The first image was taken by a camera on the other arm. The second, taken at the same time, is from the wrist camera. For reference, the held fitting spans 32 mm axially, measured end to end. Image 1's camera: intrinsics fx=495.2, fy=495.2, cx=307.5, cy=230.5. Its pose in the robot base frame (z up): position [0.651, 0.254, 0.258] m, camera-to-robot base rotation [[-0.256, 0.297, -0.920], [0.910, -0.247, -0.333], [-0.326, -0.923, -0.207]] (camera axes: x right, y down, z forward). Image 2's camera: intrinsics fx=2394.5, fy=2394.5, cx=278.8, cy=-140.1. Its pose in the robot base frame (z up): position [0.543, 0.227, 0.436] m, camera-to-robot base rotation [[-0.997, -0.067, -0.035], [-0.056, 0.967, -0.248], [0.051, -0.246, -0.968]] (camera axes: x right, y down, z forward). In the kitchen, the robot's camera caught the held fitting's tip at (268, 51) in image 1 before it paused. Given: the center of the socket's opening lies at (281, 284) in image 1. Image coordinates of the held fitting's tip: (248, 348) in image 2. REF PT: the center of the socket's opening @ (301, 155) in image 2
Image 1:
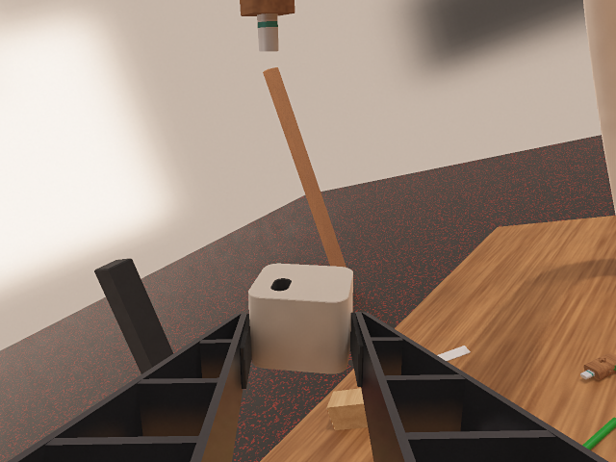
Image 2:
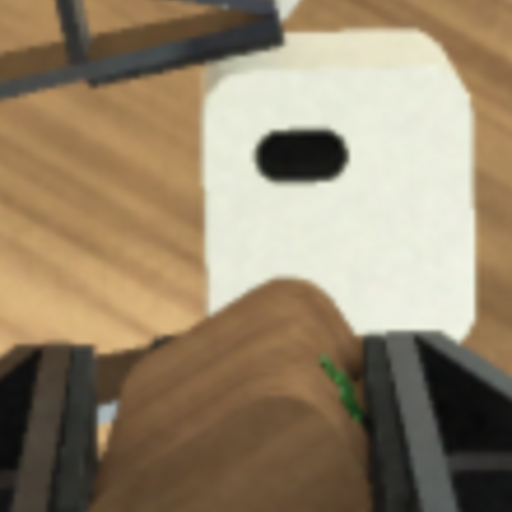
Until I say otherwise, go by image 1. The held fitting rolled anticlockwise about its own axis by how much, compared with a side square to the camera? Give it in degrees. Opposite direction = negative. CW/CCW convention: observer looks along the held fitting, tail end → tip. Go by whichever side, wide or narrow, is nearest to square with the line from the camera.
18

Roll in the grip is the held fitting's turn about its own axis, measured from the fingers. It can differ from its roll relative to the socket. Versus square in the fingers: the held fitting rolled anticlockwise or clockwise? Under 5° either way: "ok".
Anticlockwise

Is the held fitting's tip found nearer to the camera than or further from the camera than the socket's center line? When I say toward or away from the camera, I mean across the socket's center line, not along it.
Nearer

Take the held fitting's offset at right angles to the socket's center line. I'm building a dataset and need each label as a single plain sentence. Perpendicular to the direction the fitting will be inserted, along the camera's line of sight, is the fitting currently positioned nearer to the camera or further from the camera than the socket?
It is positioned nearer to the camera.

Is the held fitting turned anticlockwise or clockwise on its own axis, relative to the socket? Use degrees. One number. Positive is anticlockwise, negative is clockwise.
31

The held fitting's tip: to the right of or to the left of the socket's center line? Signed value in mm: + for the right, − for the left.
-1.4

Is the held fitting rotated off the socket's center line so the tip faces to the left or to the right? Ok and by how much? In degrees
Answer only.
1° right
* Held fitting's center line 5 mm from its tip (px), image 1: (267, 27)
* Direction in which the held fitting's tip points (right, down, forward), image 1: [0.02, 0.93, 0.35]
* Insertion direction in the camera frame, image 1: [0.01, 0.95, 0.30]
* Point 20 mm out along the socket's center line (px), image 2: (310, 206)
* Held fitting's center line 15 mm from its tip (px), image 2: (238, 420)
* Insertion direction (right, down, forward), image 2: [-0.03, -0.09, 1.00]
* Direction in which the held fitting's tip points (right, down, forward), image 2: [0.02, -0.08, 1.00]
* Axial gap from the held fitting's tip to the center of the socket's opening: 60.0 mm
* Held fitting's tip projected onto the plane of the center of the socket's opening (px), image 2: (237, 157)
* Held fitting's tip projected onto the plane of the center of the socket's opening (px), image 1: (276, 293)

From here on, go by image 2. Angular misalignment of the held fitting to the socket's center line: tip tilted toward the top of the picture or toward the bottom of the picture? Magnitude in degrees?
0°
